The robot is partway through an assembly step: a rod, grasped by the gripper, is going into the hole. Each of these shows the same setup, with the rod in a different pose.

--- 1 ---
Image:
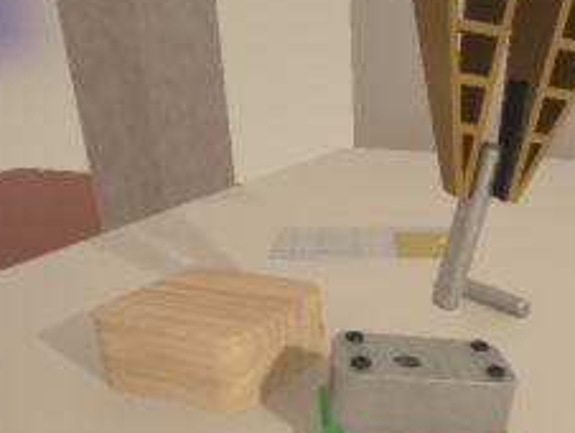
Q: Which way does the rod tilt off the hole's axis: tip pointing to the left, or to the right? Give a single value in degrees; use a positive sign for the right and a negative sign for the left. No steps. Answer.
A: -6
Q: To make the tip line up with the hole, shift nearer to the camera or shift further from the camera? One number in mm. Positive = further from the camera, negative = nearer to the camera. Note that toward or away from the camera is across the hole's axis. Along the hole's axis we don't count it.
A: -10.7
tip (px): (443, 306)

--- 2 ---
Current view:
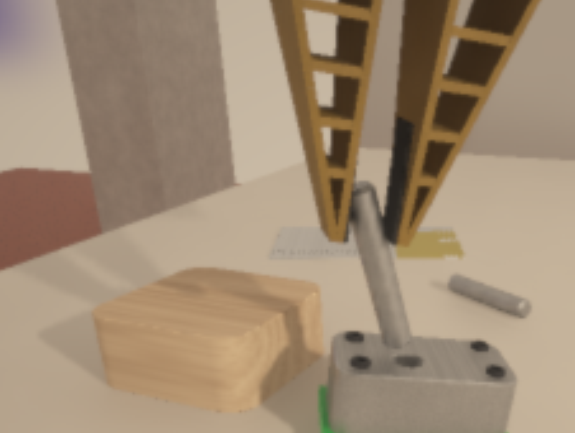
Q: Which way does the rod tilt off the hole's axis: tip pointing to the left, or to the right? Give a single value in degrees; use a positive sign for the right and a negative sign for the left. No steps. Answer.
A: +20
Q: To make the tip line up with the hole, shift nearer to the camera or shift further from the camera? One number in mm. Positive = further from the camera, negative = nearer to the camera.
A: -3.9
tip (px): (398, 343)
